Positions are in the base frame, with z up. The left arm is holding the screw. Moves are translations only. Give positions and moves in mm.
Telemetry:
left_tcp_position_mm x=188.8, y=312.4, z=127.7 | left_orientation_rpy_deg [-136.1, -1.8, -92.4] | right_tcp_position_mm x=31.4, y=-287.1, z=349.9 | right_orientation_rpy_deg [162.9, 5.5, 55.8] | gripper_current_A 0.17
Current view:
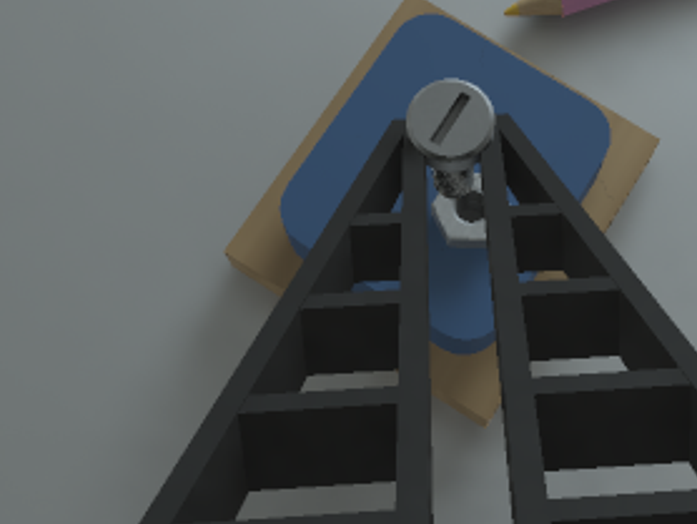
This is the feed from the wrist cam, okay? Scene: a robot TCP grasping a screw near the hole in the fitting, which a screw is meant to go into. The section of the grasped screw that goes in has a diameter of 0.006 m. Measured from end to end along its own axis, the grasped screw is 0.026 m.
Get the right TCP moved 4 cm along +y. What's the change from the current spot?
x=0.0, y=40.0, z=0.0
